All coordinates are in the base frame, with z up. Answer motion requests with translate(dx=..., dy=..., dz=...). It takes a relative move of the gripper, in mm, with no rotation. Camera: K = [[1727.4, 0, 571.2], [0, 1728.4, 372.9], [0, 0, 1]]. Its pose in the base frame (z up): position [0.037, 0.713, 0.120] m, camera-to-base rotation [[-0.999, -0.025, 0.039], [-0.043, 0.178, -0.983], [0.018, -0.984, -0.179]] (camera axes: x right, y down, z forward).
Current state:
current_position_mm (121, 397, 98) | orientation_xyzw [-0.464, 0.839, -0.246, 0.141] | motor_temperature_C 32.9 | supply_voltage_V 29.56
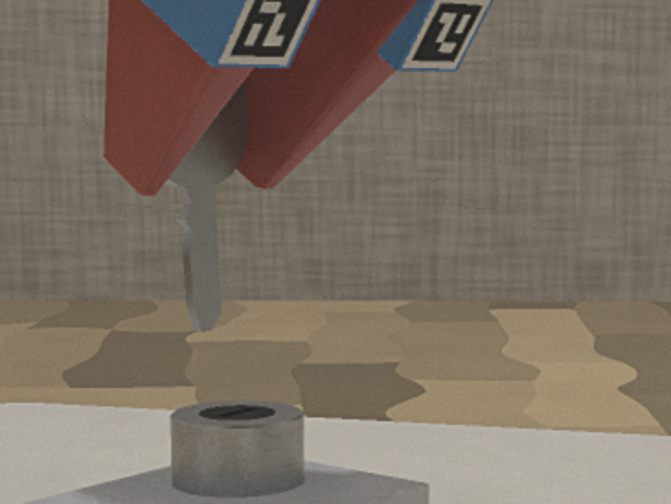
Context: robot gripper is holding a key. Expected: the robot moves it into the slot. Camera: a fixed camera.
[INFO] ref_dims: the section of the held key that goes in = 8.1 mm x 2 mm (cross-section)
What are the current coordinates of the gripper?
(121, 397, 98)
